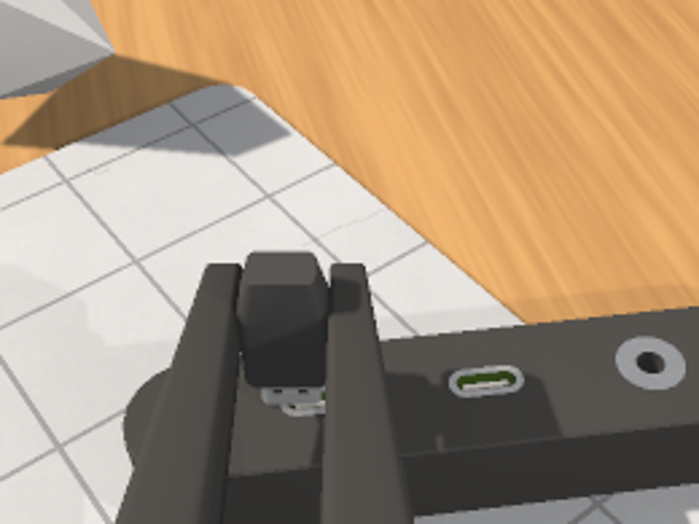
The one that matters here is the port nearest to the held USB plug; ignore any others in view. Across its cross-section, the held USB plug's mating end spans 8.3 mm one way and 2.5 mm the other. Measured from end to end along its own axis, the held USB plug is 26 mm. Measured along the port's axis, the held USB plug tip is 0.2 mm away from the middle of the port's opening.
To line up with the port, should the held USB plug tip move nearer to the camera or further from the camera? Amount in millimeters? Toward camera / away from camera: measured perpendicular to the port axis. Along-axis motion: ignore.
nearer, 0.5 mm

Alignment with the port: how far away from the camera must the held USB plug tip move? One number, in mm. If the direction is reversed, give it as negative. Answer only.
-0.5

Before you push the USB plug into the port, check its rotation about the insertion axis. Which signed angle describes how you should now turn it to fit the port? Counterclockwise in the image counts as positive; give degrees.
+7°

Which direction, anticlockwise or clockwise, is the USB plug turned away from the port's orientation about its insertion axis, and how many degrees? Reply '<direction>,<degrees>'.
clockwise,7
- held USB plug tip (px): (292, 398)
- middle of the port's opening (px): (318, 399)
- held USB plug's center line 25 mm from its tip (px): (280, 274)
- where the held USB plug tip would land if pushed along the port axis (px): (292, 399)
